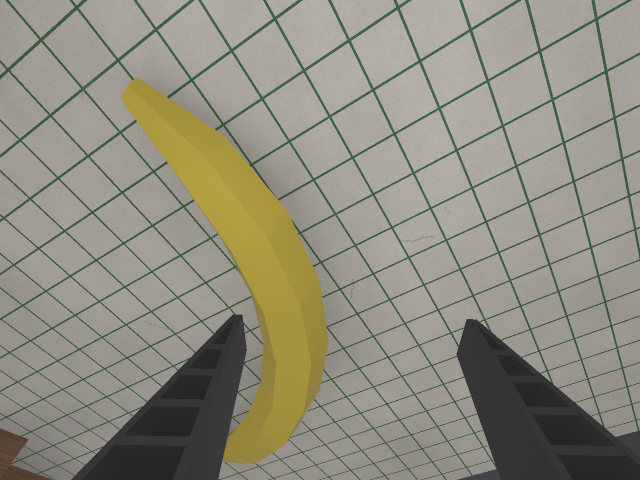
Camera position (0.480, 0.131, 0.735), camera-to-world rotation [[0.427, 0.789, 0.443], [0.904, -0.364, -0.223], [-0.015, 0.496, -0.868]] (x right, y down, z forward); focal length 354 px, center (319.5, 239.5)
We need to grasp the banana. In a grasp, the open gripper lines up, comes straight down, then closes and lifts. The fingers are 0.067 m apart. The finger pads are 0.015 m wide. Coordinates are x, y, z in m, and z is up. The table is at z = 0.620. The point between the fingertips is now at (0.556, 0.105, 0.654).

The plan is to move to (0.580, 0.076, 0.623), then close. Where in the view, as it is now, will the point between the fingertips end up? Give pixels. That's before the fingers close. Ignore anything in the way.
(306, 339)

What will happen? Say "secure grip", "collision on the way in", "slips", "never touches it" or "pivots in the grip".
secure grip
